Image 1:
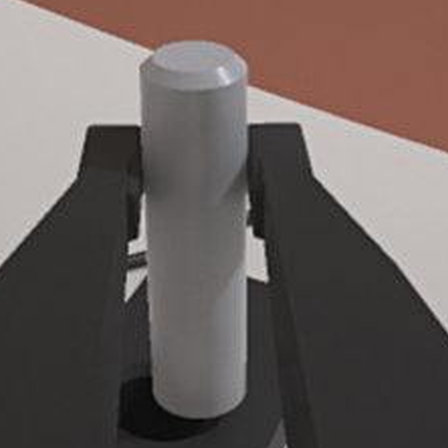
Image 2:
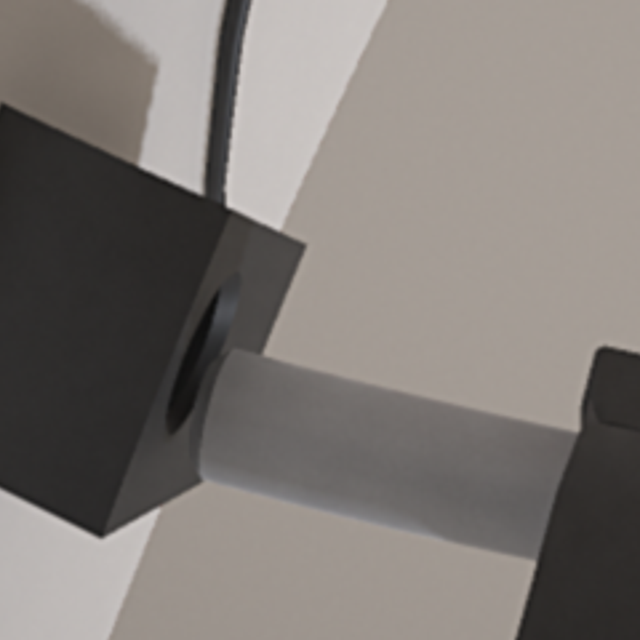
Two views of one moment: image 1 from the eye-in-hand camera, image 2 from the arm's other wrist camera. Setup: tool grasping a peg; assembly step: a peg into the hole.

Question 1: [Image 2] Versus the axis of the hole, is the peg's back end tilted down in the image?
no

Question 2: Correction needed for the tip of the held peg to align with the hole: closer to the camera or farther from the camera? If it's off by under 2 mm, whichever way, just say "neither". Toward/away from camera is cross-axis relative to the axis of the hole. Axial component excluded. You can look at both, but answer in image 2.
closer

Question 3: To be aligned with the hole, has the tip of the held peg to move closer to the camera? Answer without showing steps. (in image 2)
yes
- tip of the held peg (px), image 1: (199, 395)
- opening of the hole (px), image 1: (159, 400)
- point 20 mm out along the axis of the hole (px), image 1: (172, 320)
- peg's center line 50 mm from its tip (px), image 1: (194, 158)
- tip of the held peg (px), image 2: (203, 410)
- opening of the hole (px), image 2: (203, 353)
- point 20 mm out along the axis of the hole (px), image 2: (359, 422)
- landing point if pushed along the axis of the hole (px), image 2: (188, 403)
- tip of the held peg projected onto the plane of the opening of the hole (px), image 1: (198, 403)

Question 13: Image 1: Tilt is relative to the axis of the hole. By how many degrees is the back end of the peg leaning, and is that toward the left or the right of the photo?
9°, toward the left.

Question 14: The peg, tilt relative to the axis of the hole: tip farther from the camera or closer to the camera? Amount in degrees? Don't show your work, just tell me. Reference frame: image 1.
closer, 2 degrees

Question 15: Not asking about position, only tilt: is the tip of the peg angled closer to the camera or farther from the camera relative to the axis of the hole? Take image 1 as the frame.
closer
